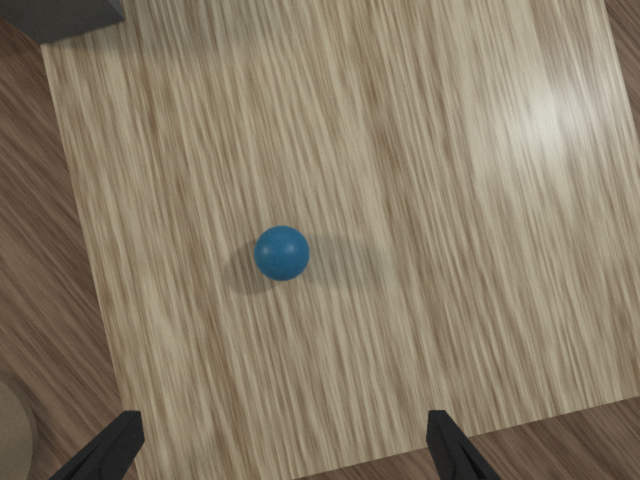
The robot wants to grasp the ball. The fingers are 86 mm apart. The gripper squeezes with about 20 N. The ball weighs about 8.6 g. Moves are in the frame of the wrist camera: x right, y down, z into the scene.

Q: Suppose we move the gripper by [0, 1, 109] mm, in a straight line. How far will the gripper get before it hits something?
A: About 95 mm

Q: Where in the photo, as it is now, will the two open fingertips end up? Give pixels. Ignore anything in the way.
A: [233, 332] and [371, 332]

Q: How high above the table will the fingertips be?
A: -12 mm

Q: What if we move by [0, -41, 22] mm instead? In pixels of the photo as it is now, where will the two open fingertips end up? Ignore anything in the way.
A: [174, 281] and [408, 281]

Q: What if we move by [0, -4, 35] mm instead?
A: [187, 370] and [399, 369]

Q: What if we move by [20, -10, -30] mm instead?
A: [163, 454] and [565, 454]

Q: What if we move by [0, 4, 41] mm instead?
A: [193, 381] and [396, 381]

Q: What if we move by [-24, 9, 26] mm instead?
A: [116, 412] and [343, 411]

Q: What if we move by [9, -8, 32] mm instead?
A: [207, 362] and [424, 362]

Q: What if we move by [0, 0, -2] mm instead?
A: [139, 429] and [429, 429]
